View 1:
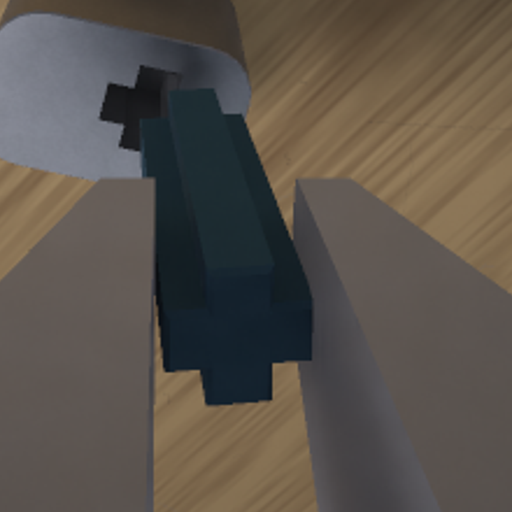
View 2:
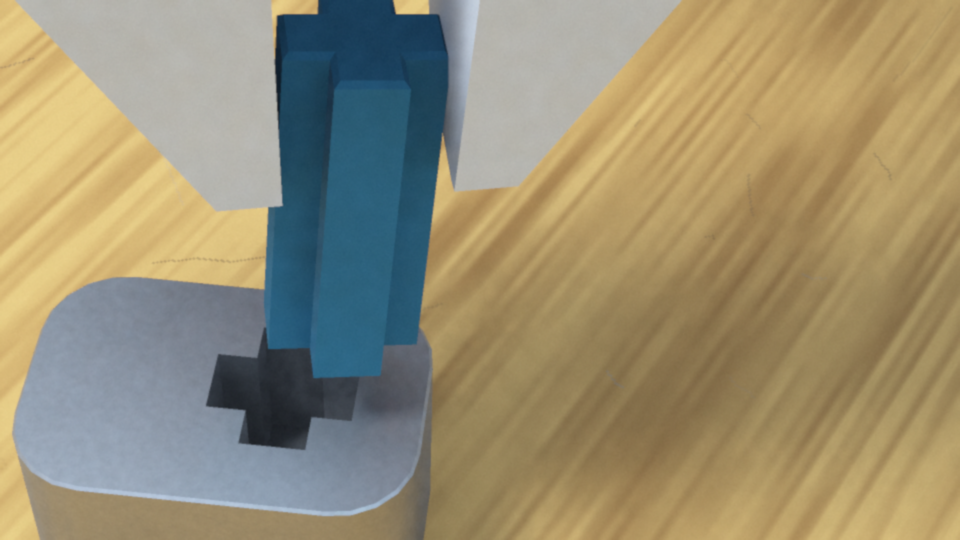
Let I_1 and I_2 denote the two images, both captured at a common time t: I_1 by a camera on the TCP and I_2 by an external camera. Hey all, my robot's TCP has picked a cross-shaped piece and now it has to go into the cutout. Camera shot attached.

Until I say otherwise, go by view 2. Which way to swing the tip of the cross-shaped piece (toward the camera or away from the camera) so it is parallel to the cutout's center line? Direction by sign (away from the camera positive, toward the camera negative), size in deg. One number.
+6
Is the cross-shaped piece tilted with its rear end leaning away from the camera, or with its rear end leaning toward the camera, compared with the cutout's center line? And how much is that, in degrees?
Away, 6°
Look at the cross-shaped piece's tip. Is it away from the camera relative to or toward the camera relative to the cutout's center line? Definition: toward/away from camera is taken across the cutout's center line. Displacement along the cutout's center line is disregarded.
Away
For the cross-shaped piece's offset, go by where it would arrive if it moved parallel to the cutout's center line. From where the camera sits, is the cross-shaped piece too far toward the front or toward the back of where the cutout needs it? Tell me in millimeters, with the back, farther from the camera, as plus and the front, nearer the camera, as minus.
+1.6 mm
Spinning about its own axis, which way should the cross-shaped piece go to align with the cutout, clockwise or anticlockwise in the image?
It should go clockwise.
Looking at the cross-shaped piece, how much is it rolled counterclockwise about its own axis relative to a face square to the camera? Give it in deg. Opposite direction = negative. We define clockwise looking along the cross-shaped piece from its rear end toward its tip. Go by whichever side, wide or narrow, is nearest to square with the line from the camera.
+9
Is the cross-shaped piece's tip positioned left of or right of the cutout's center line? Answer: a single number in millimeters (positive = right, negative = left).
+6.5
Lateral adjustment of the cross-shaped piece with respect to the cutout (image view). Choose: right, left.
Left
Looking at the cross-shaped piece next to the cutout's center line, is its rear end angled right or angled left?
Right
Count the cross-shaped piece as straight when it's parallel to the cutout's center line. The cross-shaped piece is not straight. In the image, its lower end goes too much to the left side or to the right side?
left
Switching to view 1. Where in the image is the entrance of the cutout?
(150, 111)
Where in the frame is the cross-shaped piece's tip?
(190, 135)
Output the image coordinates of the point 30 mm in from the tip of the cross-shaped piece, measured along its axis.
(224, 273)
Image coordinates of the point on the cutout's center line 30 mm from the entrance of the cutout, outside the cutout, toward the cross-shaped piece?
(146, 253)
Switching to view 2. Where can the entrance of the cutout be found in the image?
(284, 387)
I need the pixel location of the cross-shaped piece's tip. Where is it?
(339, 327)
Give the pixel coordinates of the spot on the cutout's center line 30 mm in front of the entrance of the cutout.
(270, 206)
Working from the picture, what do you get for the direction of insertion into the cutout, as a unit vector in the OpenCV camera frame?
[-0.03, 0.64, 0.76]
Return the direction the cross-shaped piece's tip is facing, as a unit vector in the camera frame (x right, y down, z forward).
[-0.11, 0.73, 0.68]
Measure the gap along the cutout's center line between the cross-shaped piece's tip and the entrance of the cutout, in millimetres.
8.1 mm
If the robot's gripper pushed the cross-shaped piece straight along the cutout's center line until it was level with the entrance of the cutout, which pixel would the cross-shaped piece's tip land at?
(341, 372)
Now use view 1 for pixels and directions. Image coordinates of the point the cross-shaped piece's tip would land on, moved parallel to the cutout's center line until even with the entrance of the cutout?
(189, 104)
